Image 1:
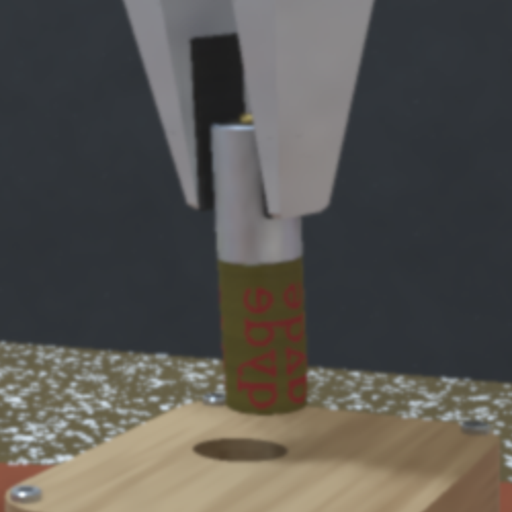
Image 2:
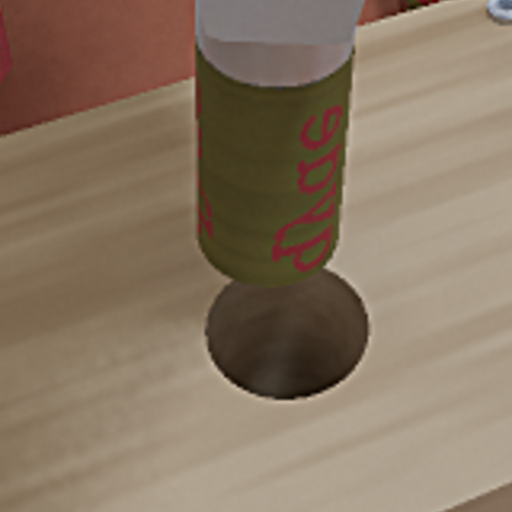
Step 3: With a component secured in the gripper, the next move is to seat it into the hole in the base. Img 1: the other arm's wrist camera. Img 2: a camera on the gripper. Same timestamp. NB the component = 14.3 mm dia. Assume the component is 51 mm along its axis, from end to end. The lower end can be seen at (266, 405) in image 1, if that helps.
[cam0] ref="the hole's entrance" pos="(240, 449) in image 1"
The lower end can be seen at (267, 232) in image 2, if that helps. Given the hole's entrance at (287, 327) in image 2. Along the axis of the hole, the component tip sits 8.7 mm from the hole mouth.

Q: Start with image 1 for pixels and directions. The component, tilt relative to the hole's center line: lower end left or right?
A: right
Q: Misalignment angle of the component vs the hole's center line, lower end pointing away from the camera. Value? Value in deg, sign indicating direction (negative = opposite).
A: 3
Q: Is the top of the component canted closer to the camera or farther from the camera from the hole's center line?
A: closer
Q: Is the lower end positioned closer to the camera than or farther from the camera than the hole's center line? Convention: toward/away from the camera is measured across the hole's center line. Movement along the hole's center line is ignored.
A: closer
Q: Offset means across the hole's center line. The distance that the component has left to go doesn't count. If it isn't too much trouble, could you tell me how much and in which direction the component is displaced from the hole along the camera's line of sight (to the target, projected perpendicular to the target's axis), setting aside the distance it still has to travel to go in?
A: 2.3 mm toward the camera
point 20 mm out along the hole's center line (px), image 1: (239, 338)
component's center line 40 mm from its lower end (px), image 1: (256, 179)
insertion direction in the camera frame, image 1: [0.03, 1.00, 0.09]
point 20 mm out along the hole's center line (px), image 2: (280, 193)
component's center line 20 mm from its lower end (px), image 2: (273, 86)
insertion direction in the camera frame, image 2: [0.03, 0.80, 0.60]
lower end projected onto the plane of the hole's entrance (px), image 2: (271, 287)
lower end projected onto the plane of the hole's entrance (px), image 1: (267, 453)
